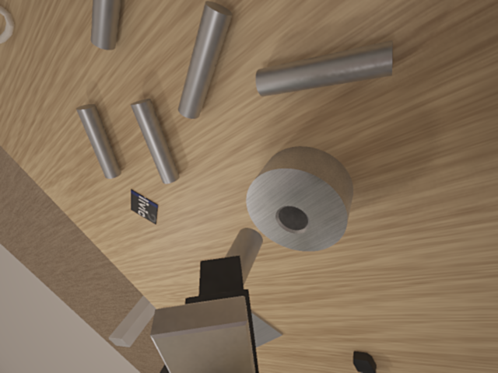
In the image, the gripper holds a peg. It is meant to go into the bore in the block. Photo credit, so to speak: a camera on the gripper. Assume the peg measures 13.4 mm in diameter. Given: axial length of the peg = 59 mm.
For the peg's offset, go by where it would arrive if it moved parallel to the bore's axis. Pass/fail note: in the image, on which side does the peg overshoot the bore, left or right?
Left
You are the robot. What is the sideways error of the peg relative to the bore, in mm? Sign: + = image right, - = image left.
-15.4 mm
